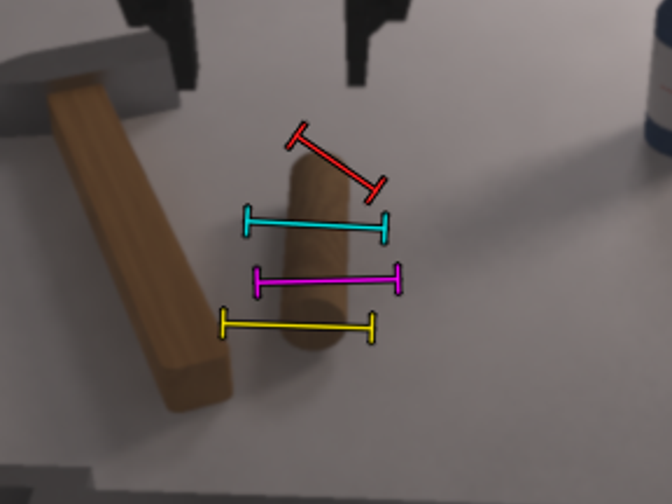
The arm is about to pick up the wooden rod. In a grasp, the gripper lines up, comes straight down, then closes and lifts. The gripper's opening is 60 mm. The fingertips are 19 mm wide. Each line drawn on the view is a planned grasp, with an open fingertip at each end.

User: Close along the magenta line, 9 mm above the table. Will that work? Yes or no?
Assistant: Yes
